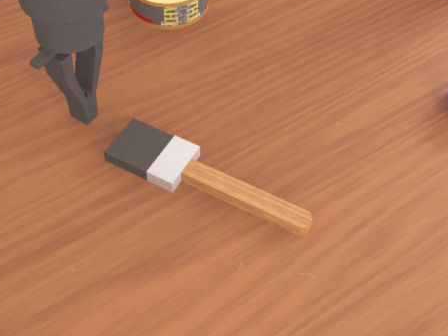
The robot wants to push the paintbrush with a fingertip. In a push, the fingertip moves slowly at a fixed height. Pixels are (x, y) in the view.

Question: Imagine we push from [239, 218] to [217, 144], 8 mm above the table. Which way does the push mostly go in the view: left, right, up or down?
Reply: up

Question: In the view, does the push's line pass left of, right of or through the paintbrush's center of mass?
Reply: Right of it

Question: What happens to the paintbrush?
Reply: It slides, and turns counterclockwise by about 40° (seen from above).
